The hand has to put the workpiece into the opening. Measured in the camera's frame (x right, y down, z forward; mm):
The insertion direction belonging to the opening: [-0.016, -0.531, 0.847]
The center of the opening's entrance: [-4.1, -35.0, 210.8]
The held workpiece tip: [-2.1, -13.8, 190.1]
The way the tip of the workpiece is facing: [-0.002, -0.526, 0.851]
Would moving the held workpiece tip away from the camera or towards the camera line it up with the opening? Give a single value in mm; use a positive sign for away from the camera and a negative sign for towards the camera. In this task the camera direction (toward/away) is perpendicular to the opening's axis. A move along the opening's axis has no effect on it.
-6.9
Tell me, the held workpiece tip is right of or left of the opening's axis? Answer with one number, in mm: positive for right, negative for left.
1.5
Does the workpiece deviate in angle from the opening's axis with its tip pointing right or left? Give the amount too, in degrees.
right, 1 degree
